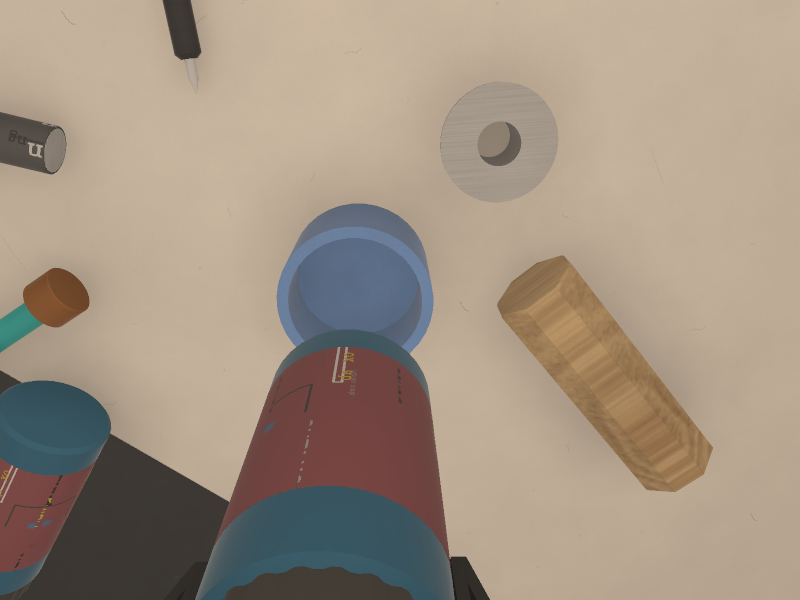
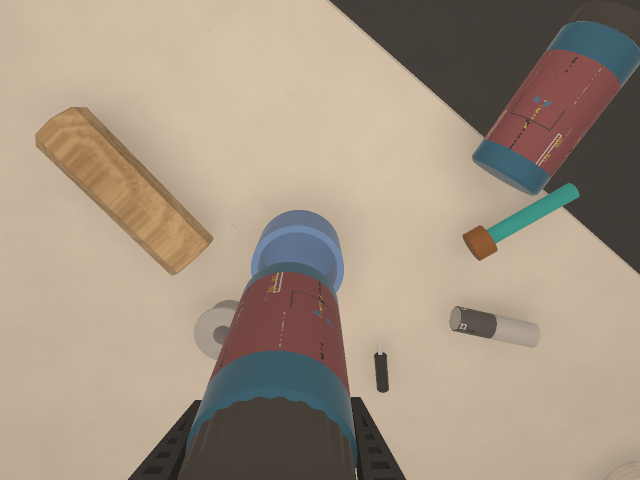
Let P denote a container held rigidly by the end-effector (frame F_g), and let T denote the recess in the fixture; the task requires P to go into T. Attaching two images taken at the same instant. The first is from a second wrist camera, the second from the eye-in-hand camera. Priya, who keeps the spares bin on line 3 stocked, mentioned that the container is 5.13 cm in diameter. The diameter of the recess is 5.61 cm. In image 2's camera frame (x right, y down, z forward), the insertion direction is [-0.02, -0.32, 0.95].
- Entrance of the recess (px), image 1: (355, 302)
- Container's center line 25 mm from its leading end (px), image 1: (345, 442)
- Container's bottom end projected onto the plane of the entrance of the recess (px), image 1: (359, 320)
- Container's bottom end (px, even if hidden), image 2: (290, 305)
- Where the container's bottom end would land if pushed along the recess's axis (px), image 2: (295, 259)
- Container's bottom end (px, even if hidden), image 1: (350, 399)
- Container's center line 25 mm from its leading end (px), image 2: (287, 330)
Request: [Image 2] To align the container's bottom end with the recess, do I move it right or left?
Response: Right
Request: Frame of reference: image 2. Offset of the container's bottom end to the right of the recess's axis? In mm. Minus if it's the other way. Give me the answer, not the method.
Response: -2
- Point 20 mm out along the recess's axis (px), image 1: (352, 321)
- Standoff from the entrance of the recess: 67 mm
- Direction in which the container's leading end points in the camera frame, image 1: [-0.02, -0.35, 0.94]
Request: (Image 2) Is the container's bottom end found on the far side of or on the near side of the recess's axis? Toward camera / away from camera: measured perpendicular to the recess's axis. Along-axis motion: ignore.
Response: Near side
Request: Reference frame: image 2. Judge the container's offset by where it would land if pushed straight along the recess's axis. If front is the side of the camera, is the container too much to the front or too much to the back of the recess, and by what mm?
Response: Too much to the front, 8 mm.
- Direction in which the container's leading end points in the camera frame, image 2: [-0.02, -0.32, 0.95]
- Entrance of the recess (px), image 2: (297, 270)
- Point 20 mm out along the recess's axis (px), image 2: (296, 282)
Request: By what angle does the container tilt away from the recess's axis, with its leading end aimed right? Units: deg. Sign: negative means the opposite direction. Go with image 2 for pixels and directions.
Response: 0
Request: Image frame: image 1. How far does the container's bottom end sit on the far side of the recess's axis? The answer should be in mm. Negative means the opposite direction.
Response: +8
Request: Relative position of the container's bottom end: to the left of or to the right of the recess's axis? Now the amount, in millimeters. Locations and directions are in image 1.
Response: 2 mm right
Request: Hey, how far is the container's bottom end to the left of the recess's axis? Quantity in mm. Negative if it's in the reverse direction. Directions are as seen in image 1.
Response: -2
